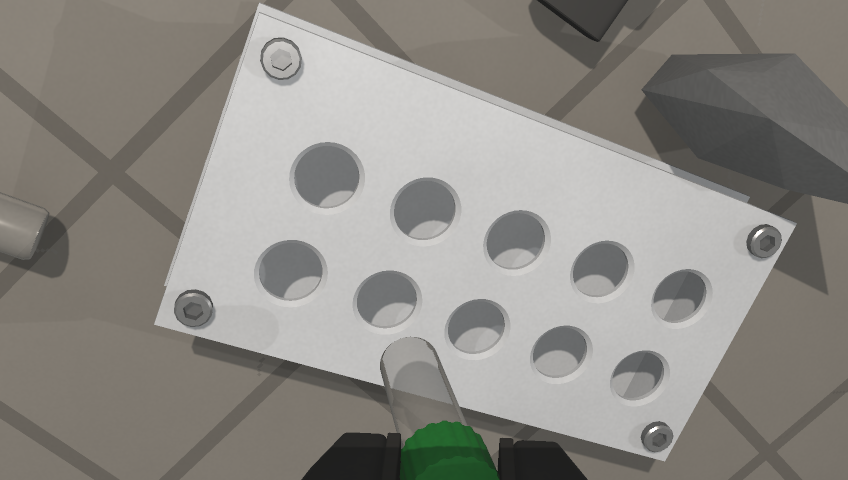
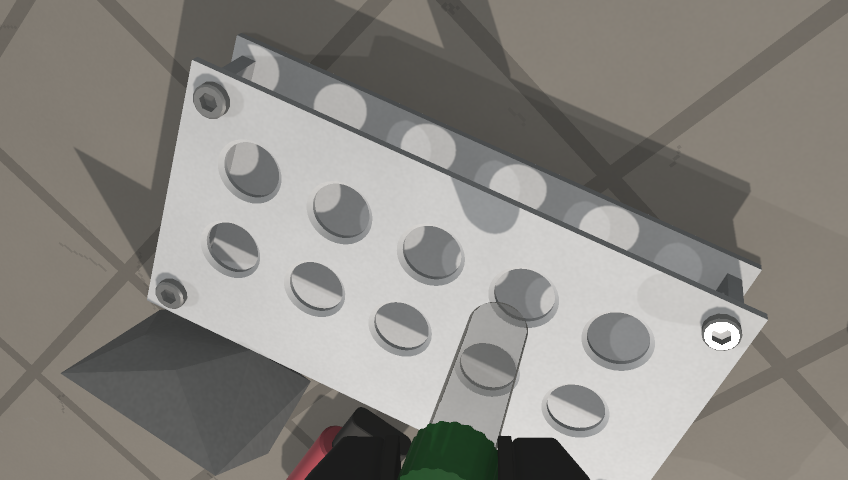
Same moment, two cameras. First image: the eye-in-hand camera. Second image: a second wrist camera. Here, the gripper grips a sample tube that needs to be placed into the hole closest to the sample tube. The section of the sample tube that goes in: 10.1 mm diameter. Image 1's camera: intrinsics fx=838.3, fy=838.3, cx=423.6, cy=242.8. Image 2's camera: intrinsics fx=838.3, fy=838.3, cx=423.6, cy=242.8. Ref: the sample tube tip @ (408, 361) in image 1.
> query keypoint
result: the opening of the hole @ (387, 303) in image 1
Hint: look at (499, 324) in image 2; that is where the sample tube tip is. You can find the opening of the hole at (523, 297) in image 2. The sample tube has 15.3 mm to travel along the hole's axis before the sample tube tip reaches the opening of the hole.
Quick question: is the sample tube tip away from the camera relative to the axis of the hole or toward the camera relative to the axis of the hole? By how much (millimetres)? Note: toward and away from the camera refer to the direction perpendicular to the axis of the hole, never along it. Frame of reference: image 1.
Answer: away, 4 mm
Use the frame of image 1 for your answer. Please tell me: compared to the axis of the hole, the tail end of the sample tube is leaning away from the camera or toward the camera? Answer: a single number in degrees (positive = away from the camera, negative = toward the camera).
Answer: -2.6
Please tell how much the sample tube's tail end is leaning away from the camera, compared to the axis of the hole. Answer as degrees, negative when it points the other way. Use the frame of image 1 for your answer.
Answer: -2.6
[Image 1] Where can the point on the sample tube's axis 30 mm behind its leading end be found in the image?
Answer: (441, 458)
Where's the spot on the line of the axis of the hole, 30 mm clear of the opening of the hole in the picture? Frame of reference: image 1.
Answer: (415, 385)
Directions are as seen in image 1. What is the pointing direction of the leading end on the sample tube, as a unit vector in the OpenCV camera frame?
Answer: [-0.17, -0.31, 0.93]
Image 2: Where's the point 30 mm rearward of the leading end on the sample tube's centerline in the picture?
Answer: (457, 452)
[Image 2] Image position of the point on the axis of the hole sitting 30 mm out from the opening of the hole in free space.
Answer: (488, 399)
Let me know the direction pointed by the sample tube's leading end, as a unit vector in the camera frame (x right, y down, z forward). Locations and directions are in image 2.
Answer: [0.26, -0.50, 0.82]
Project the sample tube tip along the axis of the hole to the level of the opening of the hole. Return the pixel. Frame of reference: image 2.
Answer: (516, 278)
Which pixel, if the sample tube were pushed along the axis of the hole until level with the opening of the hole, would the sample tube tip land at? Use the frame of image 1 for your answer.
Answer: (395, 321)
